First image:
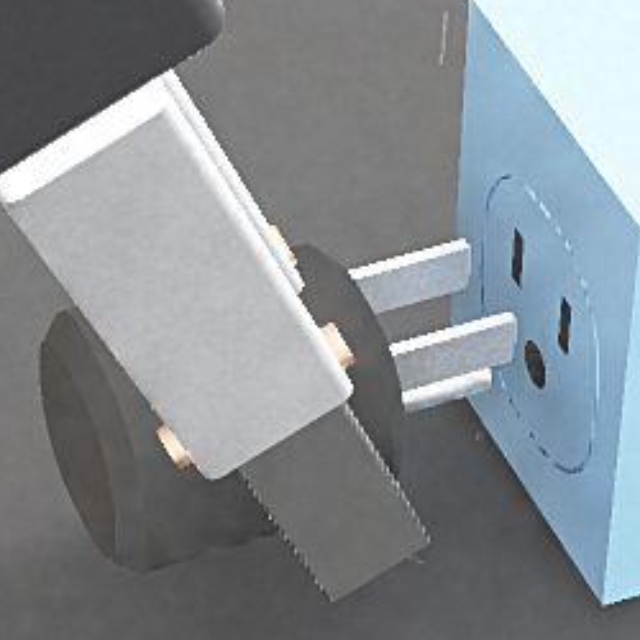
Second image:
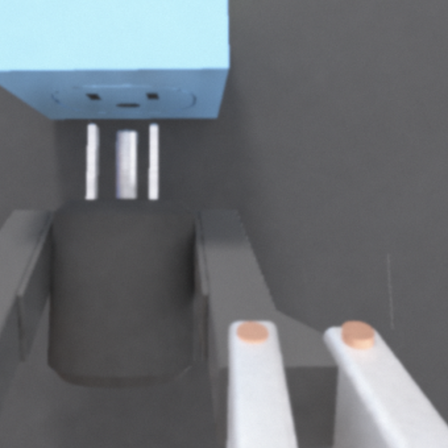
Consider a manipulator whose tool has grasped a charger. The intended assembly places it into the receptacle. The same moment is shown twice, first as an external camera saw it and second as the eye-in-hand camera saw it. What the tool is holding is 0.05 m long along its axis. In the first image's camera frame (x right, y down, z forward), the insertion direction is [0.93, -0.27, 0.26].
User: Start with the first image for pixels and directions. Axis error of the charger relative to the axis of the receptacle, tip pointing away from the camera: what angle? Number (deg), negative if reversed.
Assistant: -1
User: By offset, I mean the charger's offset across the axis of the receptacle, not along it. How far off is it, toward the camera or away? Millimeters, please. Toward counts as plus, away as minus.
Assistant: +1.0 mm
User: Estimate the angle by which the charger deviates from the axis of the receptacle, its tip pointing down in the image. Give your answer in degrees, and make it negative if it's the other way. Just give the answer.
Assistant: -1
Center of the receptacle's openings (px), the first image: [538, 326]
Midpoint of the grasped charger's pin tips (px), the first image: [489, 331]
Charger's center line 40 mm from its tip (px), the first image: [160, 425]
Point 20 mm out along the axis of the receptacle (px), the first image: [377, 368]
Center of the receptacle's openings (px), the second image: [125, 100]
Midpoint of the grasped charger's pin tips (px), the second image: [125, 128]
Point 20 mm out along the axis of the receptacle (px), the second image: [124, 191]
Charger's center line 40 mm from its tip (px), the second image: [122, 320]
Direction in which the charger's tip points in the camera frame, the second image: [0.00, -0.98, 0.19]
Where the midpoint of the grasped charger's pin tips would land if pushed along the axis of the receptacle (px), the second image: [125, 99]
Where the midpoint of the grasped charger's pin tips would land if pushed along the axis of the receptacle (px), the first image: [539, 318]
